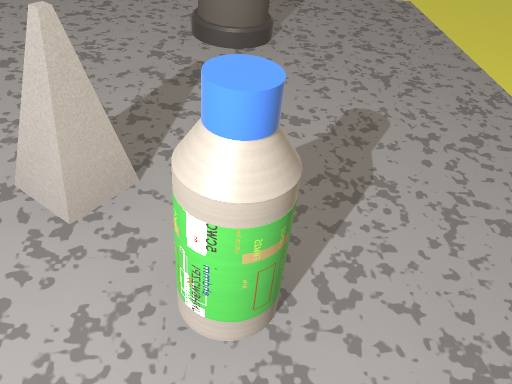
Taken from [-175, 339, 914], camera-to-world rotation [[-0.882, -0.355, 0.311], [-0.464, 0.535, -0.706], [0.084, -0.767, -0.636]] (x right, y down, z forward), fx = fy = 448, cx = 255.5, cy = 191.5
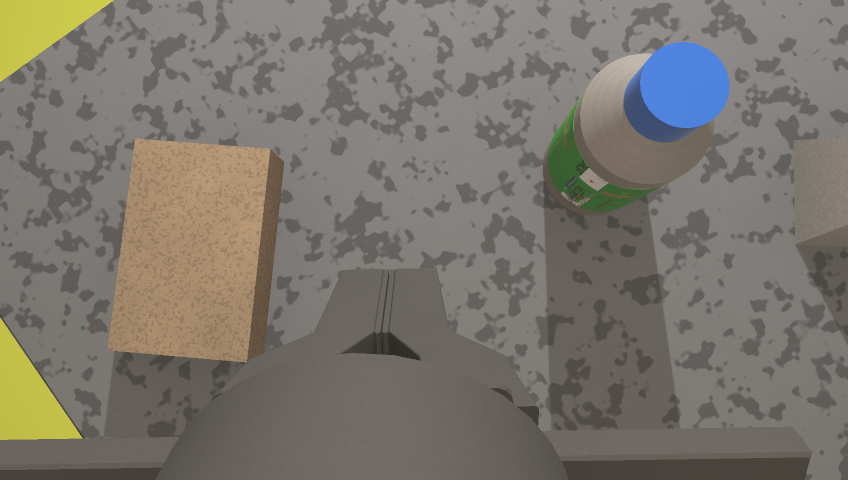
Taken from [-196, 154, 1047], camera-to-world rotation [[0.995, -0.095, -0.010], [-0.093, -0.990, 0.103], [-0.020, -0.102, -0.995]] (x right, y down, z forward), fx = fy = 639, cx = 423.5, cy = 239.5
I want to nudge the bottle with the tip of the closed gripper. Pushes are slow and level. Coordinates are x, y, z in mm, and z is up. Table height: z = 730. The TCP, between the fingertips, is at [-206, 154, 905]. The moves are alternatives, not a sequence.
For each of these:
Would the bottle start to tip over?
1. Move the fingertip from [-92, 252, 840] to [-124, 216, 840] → Yes.
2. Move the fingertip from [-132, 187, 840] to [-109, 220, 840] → Yes.
